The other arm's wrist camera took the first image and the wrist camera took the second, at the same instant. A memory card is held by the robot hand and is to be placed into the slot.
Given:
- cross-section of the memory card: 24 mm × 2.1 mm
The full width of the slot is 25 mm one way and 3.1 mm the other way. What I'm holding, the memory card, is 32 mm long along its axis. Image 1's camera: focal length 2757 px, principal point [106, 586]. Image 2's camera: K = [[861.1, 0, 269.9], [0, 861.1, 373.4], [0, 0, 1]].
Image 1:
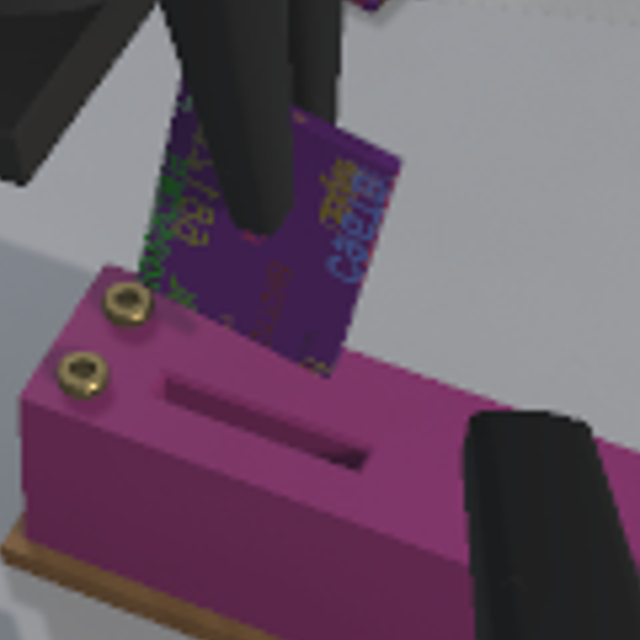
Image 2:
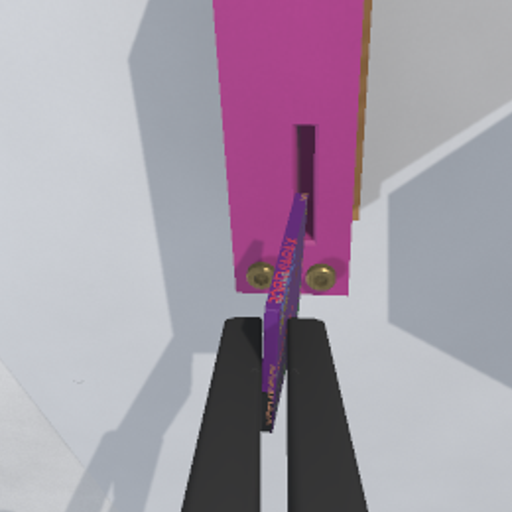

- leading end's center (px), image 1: [234, 325]
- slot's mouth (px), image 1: [260, 420]
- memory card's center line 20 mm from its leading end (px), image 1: [270, 196]
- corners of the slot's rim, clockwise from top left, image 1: [165, 374], [369, 448], [358, 468], [153, 393]
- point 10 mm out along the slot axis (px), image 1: [264, 362]
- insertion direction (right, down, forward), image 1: [0.00, 0.58, 0.81]
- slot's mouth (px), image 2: [305, 188]
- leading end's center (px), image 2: [297, 254]
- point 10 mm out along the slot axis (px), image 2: [302, 223]
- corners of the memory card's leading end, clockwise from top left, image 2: [295, 192], [308, 193], [299, 310], [287, 308]
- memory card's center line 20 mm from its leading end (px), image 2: [280, 325]
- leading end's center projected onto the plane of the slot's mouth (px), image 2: [301, 206]
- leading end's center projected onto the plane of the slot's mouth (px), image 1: [231, 403]
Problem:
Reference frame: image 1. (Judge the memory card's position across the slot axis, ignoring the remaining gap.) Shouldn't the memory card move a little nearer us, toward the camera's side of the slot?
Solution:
Yes
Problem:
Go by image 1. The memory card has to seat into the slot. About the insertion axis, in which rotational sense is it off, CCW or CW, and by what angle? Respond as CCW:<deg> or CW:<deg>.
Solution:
CW:3.2
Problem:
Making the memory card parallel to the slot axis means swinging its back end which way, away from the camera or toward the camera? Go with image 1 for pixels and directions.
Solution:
toward
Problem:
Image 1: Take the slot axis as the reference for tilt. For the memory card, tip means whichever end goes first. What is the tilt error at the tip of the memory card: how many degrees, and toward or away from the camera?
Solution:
1.6° toward the camera
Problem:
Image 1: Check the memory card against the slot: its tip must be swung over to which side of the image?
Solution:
Right
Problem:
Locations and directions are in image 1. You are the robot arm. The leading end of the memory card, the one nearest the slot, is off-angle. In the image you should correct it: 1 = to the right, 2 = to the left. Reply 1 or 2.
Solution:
1
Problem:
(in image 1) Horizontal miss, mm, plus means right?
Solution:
-3.4 mm
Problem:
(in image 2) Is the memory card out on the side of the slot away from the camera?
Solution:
Yes
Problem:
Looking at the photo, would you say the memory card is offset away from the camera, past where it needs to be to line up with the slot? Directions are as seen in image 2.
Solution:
Yes
